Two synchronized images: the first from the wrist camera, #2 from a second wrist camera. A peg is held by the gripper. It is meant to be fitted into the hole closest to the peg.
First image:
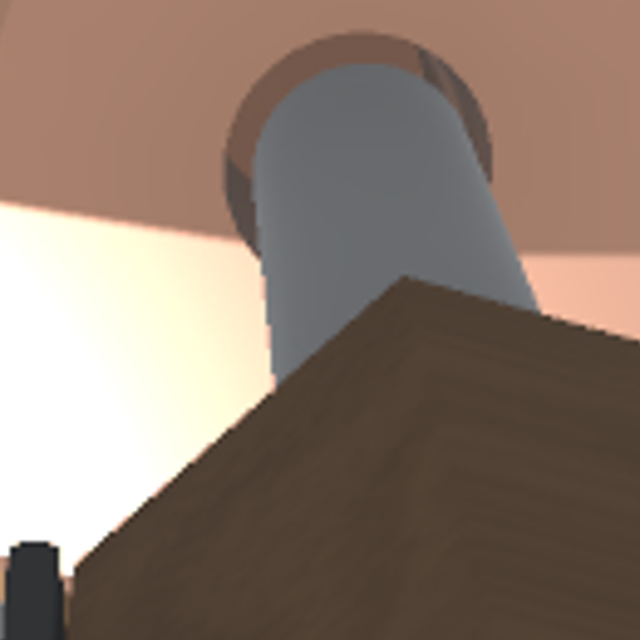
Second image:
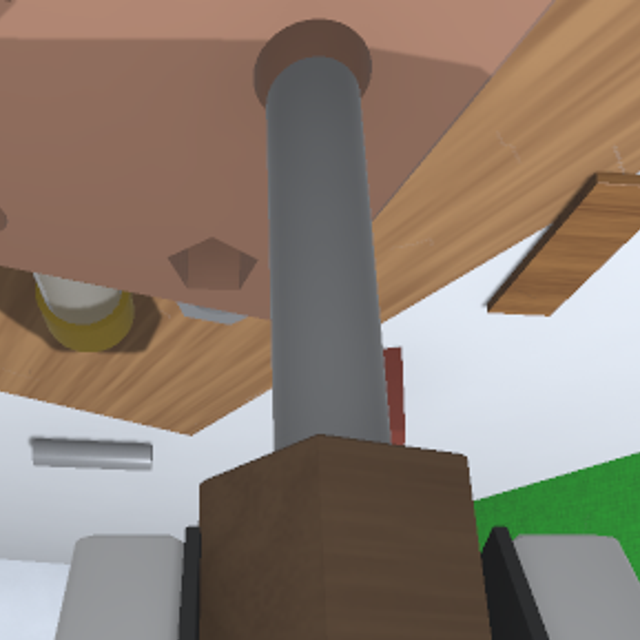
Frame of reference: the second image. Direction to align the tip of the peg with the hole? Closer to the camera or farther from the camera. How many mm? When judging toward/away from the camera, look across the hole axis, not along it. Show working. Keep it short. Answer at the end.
Tip at (312, 104), hole at (311, 77)
Gap along the axis ≈ 3.4 mm
Pushed straight in, it lands at (312, 80)
Its miss has a component of 3.5 px farther from the camera
Scale that way ≈ 7.51 px/mm
Offset = 3.5 / 7.51 = 0.5 mm
=> closer, 0.5 mm
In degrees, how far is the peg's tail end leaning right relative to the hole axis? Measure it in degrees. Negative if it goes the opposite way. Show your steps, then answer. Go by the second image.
Tip at (312, 104)
50 mm back along its center line: (334, 494)
If it were straight, that would be at (317, 514)
The difference has a component of 16.5 px right
At about 10.33 px/mm, that's 16.5 / 10.33 = 1.6 mm
Its tail end leans asin(1.6 / 50) = 2° that way, so its tip points left
=> 2
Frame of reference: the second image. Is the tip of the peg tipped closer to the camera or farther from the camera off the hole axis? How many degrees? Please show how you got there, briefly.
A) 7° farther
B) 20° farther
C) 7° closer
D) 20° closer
If it were straight, the peg would be seen about 44° from end-on
It's seen about 37° from end-on
Its tail end leans 44 - 37 = 7° closer to the camera, so its tip points farther from the camera
=> A
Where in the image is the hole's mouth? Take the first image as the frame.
(358, 169)
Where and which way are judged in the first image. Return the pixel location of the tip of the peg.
(362, 172)
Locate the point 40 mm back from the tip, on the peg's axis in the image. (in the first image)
(448, 517)
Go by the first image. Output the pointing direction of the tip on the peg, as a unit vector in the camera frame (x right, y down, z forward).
[0.00, -0.45, 0.89]
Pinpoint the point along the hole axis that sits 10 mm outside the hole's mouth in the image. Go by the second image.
(312, 149)
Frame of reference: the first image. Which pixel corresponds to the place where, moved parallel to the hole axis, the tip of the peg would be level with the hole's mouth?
(356, 161)
